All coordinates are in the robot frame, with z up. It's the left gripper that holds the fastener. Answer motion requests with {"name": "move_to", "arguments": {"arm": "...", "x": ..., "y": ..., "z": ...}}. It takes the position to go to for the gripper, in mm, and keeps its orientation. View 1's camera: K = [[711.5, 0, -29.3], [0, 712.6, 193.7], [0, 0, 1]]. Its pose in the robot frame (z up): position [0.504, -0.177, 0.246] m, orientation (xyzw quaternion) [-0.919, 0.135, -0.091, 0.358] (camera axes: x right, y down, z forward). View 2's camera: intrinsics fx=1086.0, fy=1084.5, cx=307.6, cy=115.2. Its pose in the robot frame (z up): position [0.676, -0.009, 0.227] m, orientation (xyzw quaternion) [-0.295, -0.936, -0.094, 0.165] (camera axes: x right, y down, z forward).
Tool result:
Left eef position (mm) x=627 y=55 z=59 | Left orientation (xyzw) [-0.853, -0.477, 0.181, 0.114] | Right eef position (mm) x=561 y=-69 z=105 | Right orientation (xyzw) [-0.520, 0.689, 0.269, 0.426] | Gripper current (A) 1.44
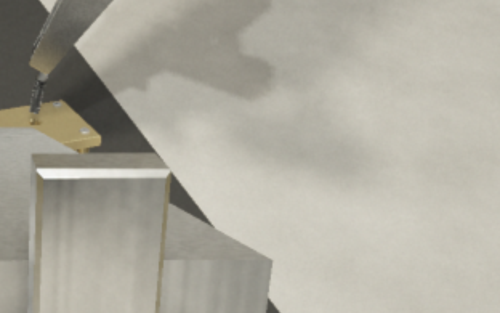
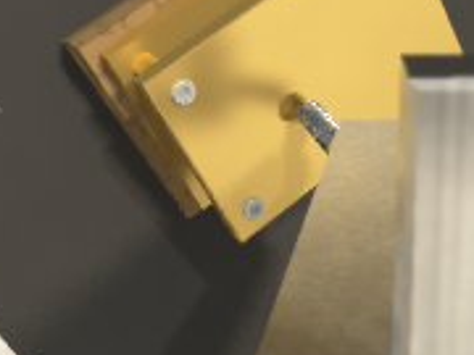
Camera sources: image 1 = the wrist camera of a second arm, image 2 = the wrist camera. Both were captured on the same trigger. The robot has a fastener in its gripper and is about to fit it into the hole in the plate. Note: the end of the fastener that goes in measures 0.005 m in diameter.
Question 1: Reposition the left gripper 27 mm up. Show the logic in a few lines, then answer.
Now at x=627 y=55 z=59
Move by x=0 y=0 z=27
x: 627 + 0 = 627
y: 55 + 0 = 55
z: 59 + 27 = 86
Answer: {"name": "move_to", "arguments": {"arm": "left", "x": 627, "y": 55, "z": 86}}
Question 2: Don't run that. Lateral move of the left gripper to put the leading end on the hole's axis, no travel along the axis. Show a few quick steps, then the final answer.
Now at x=627 y=55 z=59
Move by x=1 y=0 z=0
x: 627 + 1 = 628
y: 55 + 0 = 55
z: 59 + 0 = 59
Answer: {"name": "move_to", "arguments": {"arm": "left", "x": 628, "y": 55, "z": 59}}
